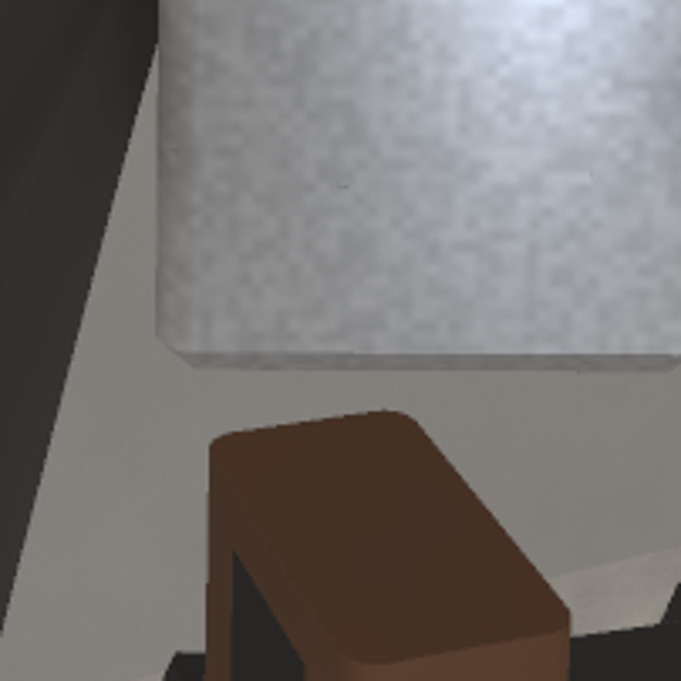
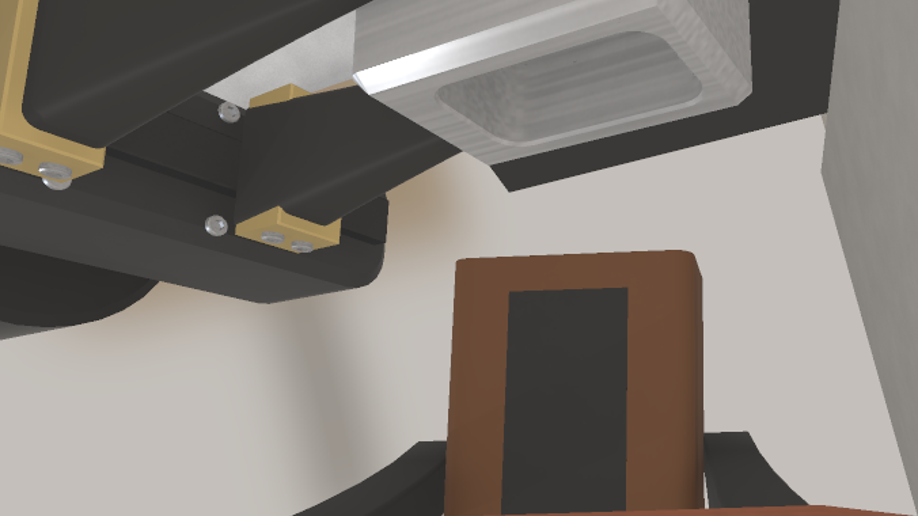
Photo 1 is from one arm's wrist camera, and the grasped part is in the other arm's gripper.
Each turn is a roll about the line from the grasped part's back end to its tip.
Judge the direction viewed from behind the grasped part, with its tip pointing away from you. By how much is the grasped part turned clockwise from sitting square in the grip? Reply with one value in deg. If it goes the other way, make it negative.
-7.7
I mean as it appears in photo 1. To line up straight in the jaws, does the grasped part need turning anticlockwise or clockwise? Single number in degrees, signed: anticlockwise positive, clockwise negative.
7.7
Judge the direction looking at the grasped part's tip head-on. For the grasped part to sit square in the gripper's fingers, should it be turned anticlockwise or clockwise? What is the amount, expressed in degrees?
anticlockwise, 7.7°
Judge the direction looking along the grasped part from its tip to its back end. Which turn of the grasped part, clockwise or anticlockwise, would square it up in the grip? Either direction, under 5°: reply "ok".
anticlockwise
